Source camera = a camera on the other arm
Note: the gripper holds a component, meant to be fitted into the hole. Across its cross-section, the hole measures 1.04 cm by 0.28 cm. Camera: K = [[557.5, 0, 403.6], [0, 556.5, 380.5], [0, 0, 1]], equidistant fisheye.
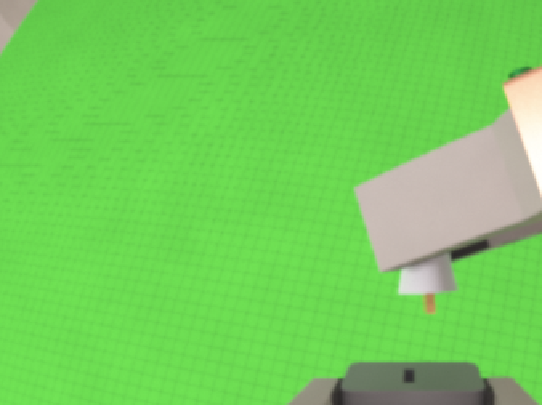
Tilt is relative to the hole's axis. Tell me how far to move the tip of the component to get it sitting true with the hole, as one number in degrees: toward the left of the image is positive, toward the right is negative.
3.3°
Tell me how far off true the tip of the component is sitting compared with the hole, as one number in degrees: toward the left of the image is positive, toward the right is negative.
-3.3°
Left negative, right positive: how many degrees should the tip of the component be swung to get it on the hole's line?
-3.3°
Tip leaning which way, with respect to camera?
Toward the camera.
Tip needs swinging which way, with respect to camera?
Away from the camera.
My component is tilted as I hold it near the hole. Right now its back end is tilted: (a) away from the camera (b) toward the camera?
a
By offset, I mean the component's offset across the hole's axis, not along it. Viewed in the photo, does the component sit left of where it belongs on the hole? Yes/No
No
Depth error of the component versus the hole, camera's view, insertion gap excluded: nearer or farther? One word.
farther
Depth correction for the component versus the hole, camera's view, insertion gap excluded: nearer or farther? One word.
nearer
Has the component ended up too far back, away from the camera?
Yes
